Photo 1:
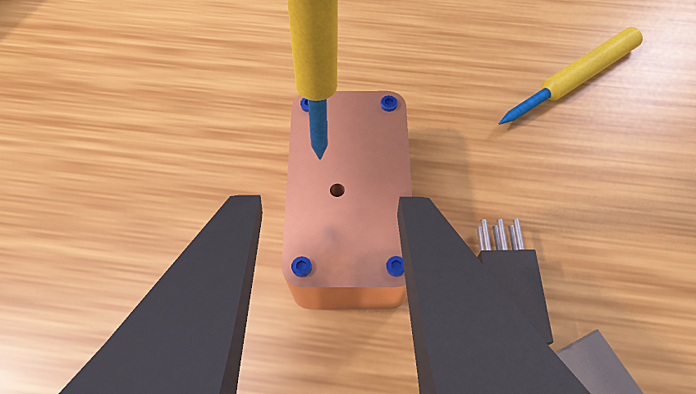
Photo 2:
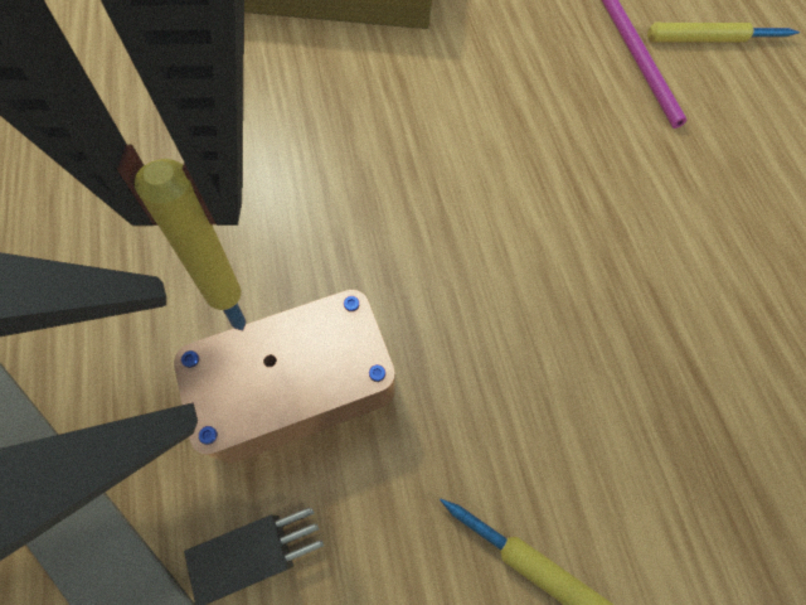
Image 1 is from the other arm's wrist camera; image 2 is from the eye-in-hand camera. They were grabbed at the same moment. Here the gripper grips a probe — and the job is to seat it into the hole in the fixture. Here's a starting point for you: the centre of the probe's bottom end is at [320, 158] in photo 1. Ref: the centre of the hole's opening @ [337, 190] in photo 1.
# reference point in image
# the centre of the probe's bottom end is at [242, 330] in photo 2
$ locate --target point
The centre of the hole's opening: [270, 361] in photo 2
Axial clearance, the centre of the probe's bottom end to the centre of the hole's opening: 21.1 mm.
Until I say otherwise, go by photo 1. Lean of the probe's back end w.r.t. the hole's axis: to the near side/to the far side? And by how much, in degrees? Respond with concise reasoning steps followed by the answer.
Tip at [320, 158]
30 mm back along its center line: [315, 69]
If it were straight, that would be at [309, 79]
The difference has a component of 9.2 px to the far side
At about 3.99 px/mm, that's 9.2 / 3.99 = 2.3 mm
Its back end leans asin(2.3 / 30) = 4° that way, so its tip points to the near side
=> far side, 4 degrees
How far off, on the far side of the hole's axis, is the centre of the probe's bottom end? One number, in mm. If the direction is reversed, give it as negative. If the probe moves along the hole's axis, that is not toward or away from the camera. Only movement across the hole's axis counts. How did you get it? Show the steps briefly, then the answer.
Photo 1: tip at [320, 158], hole at [337, 190]
Photo 2: tip at [242, 330], hole at [270, 361]
Let g be the gap along the axis, d the offset away from photo 1's camera, and s the offset to the right in photo 1
s ≈ -3.8 mm
In photo 1 it looks 8.1 mm out along the axis: 0.46 g + 0.89 d + 0.03 s = 8.1
In photo 2 it looks -0.8 mm across the axis (right is positive): 0.97 d - 0.23 s = -0.8
Solving: g = 21.2 mm, d = -1.7 mm
=> -1.7
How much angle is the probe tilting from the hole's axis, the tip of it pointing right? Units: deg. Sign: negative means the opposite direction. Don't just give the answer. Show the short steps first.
Tip at [320, 158]
30 mm back along its center line: [315, 69]
If it were straight, that would be at [309, 79]
The difference has a component of 6.7 px right
At about 5.12 px/mm, that's 6.7 / 5.12 = 1.3 mm
Its back end leans asin(1.3 / 30) = 2° that way, so its tip points left
=> -2
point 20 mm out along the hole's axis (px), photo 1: [334, 153]
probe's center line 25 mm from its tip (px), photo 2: [223, 294]
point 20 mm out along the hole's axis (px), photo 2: [254, 340]
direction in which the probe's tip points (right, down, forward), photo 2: [-0.09, 0.39, 0.92]
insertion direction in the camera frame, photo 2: [-0.01, 0.39, 0.92]
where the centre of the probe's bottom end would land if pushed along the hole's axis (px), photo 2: [260, 353]
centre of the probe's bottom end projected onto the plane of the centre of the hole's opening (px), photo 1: [324, 196]
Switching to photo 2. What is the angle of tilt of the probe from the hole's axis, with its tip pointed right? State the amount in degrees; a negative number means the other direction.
-5
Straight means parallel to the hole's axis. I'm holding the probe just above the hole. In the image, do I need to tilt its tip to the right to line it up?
Yes
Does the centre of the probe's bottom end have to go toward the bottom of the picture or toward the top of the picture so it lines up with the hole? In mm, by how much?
down, 2.6 mm
